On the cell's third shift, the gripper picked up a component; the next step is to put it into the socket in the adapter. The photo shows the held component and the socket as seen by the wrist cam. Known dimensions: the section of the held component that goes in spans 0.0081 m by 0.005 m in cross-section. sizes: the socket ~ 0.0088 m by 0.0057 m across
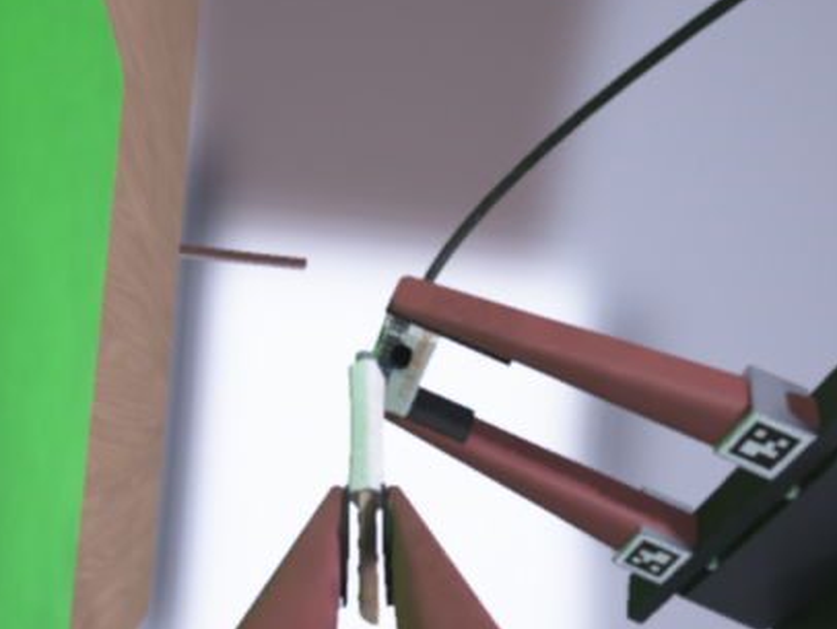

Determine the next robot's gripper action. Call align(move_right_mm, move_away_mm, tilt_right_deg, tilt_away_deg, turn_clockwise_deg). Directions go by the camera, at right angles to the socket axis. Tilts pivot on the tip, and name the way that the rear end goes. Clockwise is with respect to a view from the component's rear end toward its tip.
align(8.9, 1.3, -13, -9, 36)

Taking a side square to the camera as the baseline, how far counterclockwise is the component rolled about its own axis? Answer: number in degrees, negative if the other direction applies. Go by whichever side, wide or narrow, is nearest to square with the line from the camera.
+20

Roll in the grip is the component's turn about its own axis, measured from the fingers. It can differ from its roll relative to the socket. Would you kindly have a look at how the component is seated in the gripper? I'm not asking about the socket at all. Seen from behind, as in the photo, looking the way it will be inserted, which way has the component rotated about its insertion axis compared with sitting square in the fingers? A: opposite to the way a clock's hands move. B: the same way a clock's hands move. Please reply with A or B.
A

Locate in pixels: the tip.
[365, 358]

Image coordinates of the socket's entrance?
[400, 357]

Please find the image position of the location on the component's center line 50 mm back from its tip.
[367, 528]

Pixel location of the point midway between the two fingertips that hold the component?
[365, 513]

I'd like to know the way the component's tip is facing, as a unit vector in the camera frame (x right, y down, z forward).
[0.00, -0.81, 0.58]

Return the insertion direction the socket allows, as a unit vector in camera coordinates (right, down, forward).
[0.19, -0.68, 0.71]

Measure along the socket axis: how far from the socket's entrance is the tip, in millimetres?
6.0 mm

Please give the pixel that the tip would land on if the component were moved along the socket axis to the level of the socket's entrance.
[369, 345]
